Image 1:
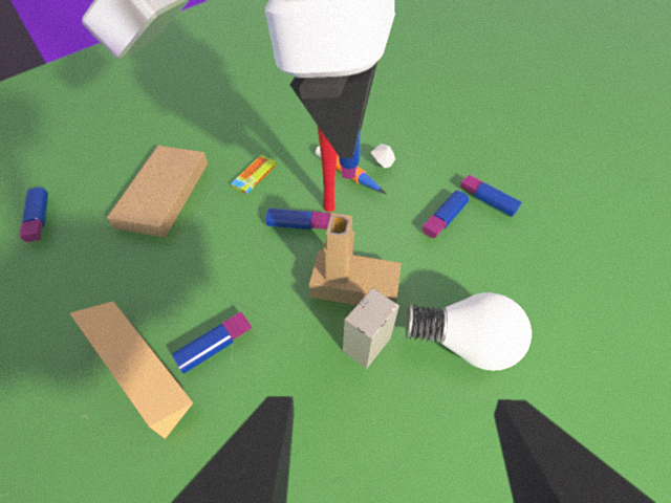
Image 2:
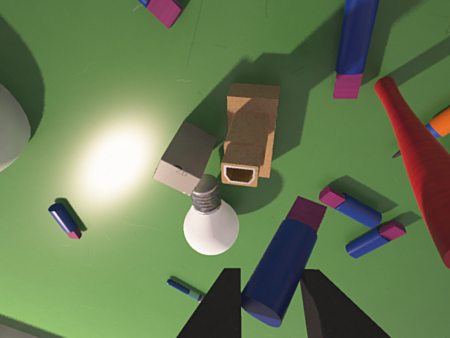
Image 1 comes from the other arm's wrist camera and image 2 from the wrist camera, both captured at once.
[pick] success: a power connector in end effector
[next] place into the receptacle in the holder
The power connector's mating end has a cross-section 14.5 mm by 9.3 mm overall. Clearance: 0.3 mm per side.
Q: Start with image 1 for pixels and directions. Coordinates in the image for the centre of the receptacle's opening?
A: (339, 225)
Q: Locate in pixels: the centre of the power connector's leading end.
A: (350, 170)
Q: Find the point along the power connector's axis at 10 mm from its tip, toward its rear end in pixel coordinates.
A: (350, 163)
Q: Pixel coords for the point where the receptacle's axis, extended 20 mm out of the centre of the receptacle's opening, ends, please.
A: (340, 205)
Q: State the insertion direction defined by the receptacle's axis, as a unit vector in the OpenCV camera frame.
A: [-0.01, 0.60, 0.80]
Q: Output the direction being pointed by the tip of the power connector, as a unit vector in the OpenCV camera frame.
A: [0.06, 0.29, 0.95]
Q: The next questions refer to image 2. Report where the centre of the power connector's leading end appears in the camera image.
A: (310, 207)
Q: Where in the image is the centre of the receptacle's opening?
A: (239, 175)
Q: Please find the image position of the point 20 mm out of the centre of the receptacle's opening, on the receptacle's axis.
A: (233, 201)
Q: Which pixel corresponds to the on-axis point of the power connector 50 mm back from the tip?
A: (268, 293)
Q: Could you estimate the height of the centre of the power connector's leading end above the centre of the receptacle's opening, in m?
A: 0.0169 m
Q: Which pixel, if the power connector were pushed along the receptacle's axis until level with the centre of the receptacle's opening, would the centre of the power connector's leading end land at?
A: (309, 184)
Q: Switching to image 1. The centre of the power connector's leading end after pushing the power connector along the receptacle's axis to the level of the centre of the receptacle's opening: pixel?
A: (349, 186)
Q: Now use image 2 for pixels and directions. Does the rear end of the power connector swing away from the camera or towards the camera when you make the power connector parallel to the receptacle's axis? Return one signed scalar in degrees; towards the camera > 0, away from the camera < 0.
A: -1
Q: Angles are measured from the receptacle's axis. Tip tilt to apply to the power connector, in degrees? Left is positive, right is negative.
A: +20°
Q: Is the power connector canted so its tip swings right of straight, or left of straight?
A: Right
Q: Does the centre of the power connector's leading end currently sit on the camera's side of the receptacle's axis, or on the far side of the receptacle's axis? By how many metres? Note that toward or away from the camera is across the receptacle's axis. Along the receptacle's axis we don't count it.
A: Far side, 0.0012 m
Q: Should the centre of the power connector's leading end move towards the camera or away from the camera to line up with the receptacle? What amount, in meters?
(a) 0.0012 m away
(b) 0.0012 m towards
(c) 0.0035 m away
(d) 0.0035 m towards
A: b
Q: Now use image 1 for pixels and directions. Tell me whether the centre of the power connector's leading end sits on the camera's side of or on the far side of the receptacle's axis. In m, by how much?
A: Far side, 0.0380 m
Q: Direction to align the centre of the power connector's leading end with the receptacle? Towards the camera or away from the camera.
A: Towards
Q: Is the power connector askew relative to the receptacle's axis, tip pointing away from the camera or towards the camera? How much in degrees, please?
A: Away, 20°
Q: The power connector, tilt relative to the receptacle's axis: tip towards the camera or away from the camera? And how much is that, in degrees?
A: Away, 20°
